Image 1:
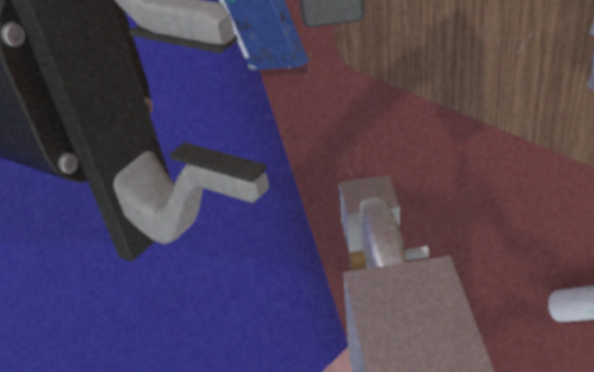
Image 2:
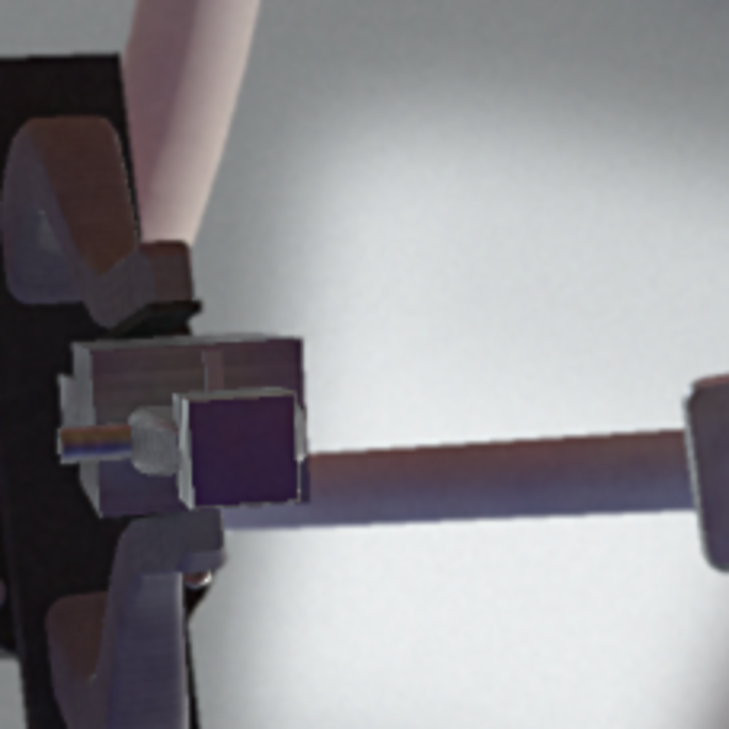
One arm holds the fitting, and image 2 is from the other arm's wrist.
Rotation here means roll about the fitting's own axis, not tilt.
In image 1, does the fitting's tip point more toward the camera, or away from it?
Away
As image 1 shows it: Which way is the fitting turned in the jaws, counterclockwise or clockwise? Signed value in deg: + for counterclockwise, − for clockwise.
2.7
